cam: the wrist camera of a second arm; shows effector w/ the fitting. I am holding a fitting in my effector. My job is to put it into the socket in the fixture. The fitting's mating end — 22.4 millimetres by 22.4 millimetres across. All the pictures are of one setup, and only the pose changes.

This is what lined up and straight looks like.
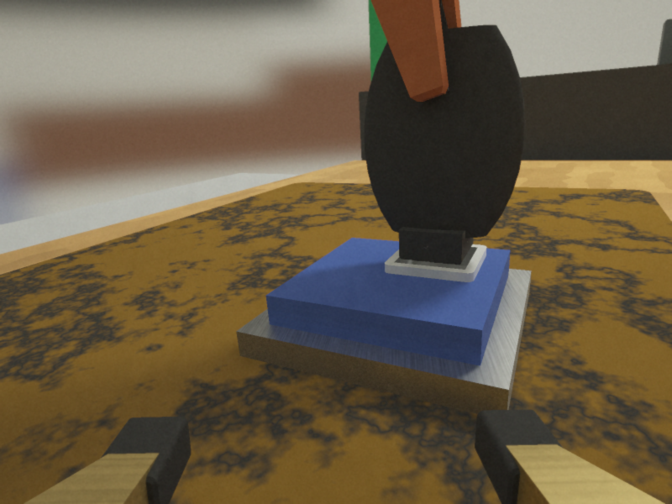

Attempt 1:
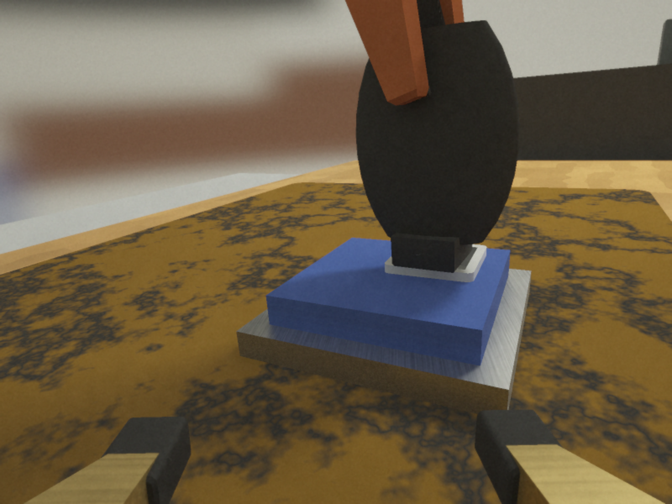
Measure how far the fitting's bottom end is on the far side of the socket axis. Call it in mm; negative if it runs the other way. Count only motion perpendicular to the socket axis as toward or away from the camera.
-7

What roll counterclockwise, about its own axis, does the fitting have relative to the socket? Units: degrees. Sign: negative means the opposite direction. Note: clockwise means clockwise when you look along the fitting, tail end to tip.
-5

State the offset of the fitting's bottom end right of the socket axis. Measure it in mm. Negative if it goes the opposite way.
-1

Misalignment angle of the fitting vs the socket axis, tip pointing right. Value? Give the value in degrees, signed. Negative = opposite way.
1

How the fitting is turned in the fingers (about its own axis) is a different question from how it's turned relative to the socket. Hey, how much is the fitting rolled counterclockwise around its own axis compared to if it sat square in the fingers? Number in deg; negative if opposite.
7
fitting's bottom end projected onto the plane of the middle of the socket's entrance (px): [433, 260]

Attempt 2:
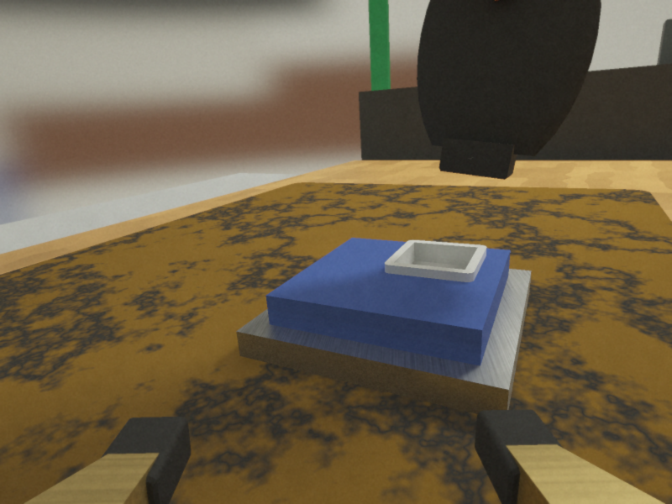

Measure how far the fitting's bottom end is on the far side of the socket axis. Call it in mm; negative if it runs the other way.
4

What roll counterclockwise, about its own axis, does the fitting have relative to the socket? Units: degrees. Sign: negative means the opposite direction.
0

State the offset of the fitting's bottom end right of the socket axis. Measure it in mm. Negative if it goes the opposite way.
13

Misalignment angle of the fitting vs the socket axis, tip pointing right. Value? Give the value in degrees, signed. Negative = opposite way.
-8
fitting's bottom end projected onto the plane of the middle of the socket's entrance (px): [473, 251]

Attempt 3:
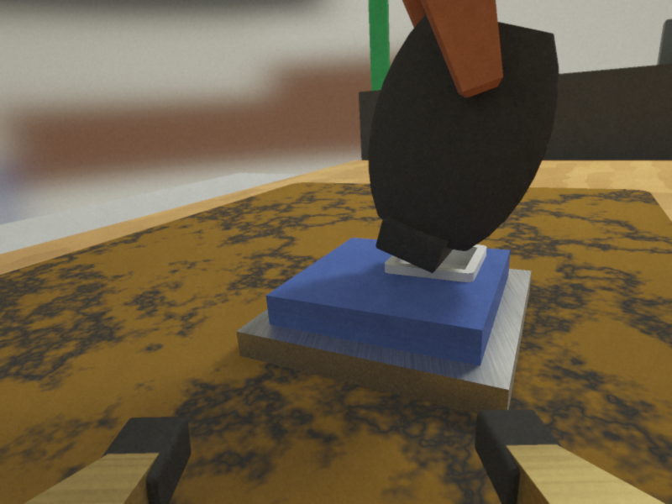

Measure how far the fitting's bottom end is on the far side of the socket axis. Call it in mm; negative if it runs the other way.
-7

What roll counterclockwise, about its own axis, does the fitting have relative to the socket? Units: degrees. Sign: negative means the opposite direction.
-4

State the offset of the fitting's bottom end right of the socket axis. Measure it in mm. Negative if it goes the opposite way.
-8

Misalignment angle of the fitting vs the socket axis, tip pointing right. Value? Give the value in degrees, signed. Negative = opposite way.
-16

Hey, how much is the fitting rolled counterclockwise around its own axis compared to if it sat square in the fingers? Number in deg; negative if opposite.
-22
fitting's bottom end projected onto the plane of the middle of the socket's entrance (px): [415, 260]

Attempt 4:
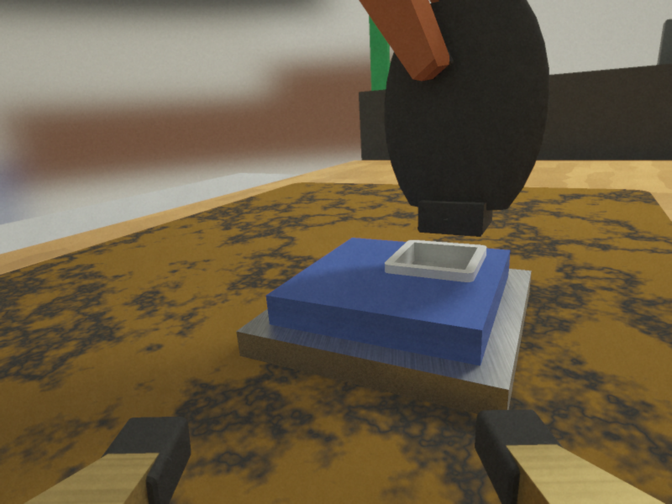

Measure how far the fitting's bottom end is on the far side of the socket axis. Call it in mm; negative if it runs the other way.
2

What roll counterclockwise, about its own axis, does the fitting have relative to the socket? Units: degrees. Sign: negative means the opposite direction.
0

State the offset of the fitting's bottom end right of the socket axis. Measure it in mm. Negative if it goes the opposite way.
7

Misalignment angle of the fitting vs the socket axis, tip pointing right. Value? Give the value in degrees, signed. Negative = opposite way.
-1

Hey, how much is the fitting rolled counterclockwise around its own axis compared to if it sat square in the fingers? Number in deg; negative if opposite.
23
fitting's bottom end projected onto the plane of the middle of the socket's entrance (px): [455, 253]

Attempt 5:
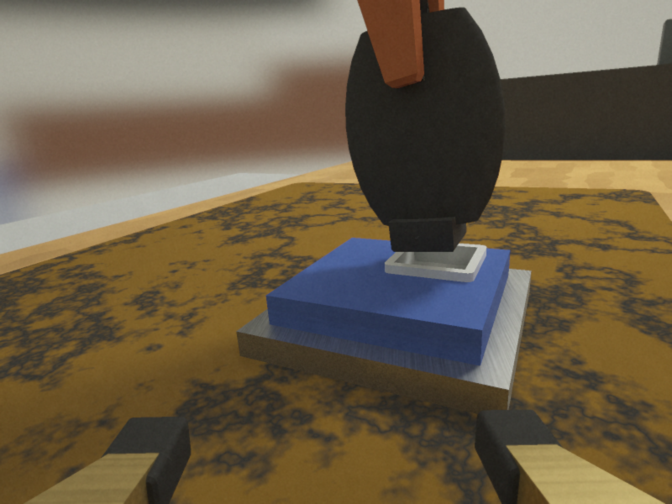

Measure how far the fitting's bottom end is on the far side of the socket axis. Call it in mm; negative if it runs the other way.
-2

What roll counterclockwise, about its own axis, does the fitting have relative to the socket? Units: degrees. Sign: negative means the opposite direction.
0

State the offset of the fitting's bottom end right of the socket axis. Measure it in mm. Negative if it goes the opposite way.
-3

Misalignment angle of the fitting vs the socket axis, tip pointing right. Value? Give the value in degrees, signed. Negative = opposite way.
5

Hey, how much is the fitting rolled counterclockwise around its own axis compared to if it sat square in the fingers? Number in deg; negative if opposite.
0
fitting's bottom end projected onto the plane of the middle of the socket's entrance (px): [430, 256]

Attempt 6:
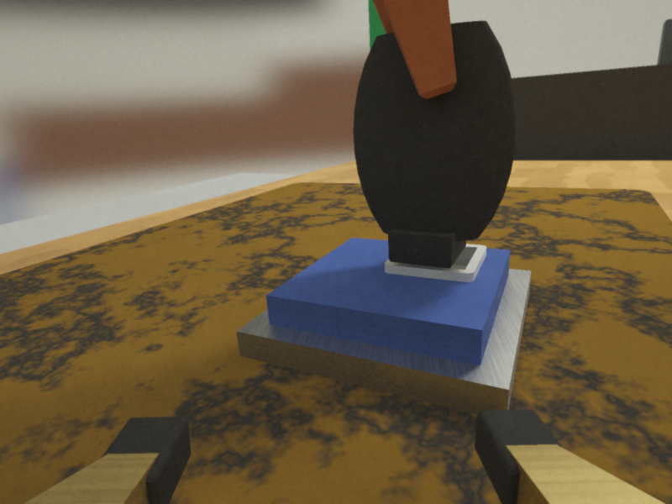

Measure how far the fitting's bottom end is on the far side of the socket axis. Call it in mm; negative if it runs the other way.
-4

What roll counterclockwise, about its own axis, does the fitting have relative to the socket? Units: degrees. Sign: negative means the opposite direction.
-1

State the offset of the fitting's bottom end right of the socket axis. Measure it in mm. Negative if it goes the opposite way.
-3

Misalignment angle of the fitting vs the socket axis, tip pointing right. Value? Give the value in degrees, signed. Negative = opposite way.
0

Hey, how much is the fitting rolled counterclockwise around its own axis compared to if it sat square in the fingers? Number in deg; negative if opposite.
-22
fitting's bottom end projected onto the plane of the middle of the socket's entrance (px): [428, 258]

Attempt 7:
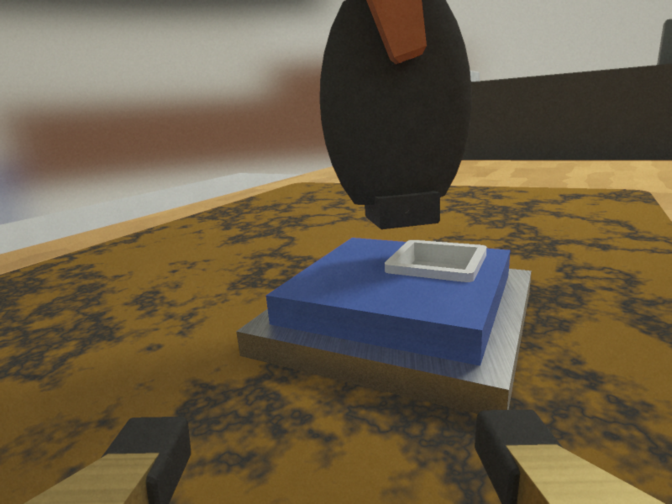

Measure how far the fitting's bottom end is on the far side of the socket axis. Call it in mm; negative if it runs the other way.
3

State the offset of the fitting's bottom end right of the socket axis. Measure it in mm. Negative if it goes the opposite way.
-14

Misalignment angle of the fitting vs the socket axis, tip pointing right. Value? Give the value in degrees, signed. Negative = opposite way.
1

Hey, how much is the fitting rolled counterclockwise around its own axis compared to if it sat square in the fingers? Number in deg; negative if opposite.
7
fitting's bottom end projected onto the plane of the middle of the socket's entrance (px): [401, 252]
